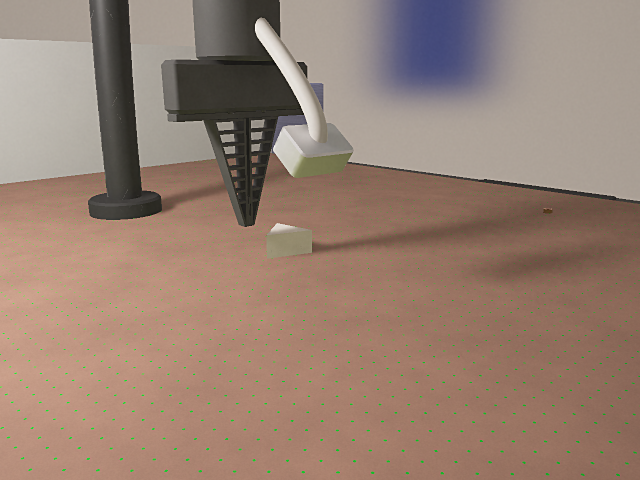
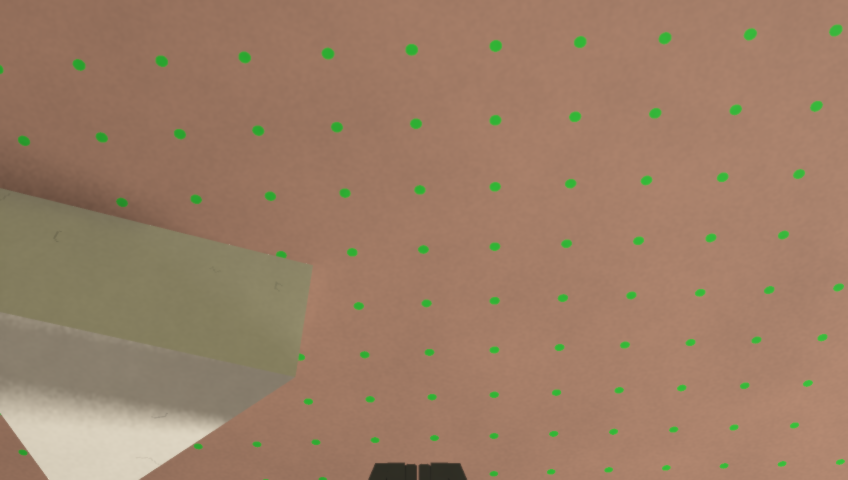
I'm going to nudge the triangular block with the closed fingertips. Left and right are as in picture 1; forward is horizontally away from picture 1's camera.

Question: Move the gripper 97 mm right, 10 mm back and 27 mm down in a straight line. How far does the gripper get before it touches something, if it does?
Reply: All the way
